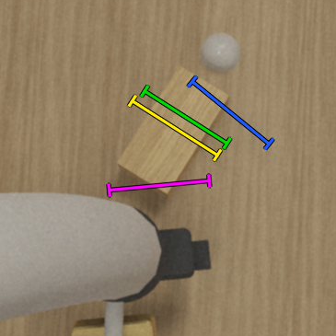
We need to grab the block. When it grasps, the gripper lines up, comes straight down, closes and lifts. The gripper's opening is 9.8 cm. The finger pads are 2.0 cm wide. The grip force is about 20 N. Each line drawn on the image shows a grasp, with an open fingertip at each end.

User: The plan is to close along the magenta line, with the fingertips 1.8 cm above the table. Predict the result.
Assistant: It slips out as the fingers close.
